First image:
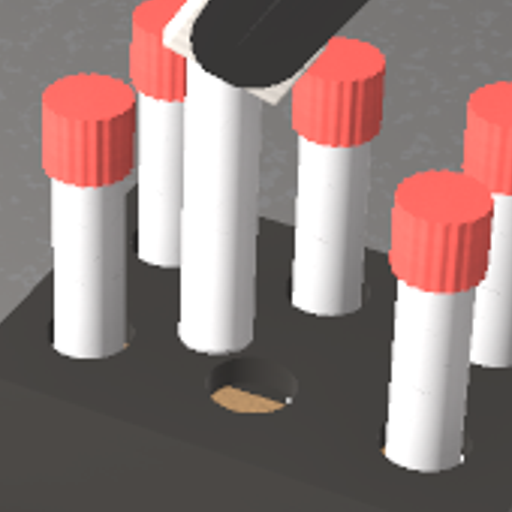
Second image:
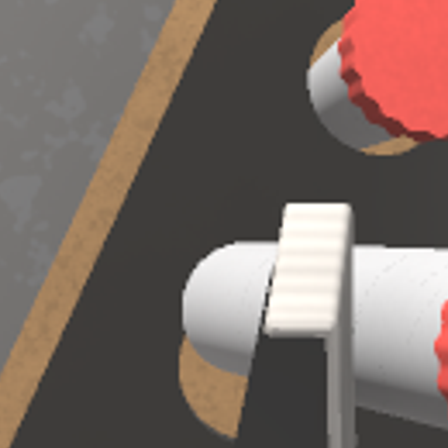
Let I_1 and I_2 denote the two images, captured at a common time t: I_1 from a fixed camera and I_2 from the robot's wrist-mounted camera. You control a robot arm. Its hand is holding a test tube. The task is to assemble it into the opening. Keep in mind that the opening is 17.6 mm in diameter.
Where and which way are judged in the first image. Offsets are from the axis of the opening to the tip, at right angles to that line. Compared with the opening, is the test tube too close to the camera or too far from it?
Too close
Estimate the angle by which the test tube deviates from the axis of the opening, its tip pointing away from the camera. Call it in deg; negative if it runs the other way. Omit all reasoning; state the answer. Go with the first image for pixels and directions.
-13.0
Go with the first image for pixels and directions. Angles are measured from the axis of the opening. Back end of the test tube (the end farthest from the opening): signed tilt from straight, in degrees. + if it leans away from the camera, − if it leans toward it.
13.0°
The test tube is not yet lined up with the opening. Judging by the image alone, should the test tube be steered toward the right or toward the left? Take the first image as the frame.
Toward the right
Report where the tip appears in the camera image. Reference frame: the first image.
(216, 340)
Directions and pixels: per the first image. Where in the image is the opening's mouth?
(251, 384)
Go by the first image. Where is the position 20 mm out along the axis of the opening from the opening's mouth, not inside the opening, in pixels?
(254, 300)
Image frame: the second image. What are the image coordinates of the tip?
(242, 307)
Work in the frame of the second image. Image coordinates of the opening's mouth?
(256, 365)
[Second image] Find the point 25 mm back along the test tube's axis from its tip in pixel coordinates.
(309, 317)
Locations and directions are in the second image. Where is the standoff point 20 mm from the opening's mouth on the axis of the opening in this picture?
(264, 379)
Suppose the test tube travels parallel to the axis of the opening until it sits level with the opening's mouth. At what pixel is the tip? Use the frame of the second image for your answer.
(238, 303)
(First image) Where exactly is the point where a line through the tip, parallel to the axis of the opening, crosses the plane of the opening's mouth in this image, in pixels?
(214, 389)
